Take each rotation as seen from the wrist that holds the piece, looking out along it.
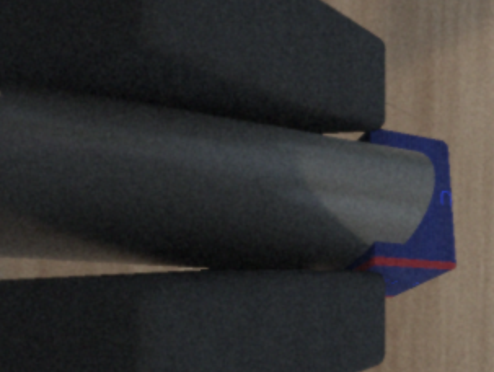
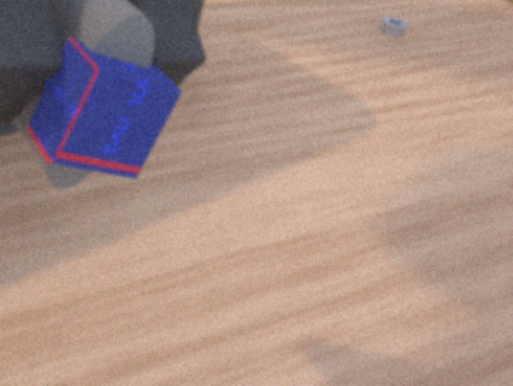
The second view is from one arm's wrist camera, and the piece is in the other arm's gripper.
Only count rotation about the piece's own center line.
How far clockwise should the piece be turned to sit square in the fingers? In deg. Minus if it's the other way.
15
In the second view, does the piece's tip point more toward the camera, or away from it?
Toward
